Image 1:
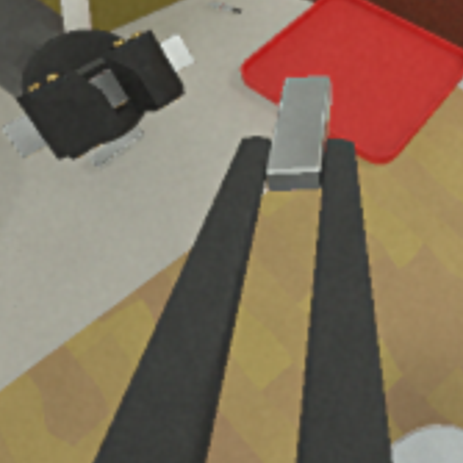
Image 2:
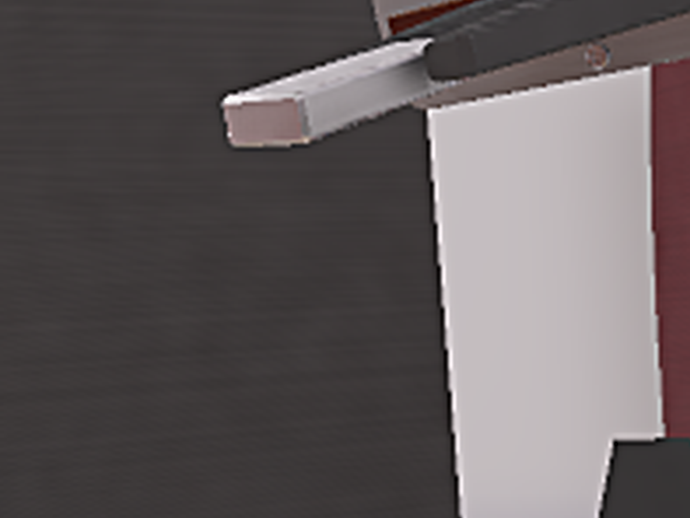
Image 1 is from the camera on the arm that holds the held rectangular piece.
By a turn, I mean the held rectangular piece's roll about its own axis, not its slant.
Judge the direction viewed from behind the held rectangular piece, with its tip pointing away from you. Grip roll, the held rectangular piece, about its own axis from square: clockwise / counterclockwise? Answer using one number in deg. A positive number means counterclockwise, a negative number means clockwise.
6.0
